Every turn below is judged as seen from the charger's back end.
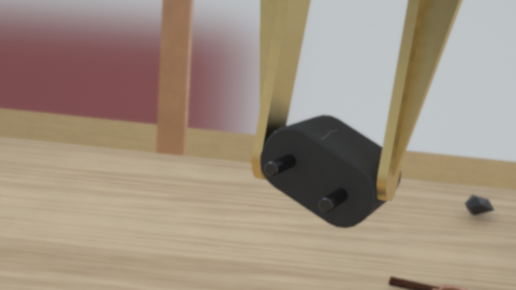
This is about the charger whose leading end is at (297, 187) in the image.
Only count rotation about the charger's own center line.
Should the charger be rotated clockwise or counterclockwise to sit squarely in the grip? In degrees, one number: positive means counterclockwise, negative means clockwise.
-24.1
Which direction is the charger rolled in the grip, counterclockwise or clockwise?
counterclockwise
